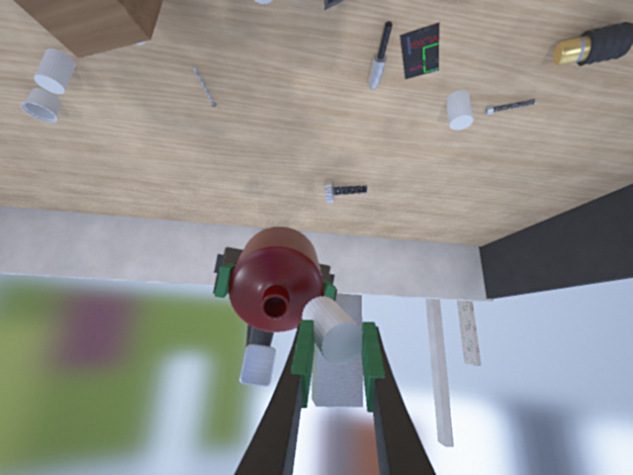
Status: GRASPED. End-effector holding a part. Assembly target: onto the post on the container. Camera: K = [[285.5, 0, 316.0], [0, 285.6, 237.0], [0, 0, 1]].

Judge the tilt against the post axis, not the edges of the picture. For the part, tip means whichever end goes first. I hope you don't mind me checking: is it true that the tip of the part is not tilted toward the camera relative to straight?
Yes
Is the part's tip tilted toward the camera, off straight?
No.
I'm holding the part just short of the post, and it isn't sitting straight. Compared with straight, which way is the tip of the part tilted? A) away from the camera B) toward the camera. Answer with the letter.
A
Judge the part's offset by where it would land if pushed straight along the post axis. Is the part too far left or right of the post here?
right
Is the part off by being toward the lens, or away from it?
Away from the lens, 3.6 mm.
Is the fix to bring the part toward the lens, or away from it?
Toward the lens, 3.6 mm.
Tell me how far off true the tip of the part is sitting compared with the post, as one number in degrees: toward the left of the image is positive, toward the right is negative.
14°
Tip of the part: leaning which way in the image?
Left
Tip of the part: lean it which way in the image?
Right
